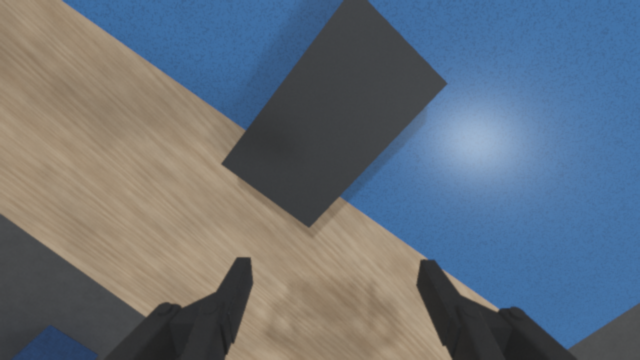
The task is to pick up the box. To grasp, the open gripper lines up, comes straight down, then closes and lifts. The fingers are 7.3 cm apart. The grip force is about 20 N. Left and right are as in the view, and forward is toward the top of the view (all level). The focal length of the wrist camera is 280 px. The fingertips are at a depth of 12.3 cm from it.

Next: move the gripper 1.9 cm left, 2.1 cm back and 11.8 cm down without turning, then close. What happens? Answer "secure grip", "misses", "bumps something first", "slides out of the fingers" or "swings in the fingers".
slides out of the fingers

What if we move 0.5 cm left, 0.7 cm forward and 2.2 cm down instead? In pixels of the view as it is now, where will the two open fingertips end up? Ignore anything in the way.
(250, 230) and (395, 232)

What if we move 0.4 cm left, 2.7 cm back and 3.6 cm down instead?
(263, 266) and (386, 267)
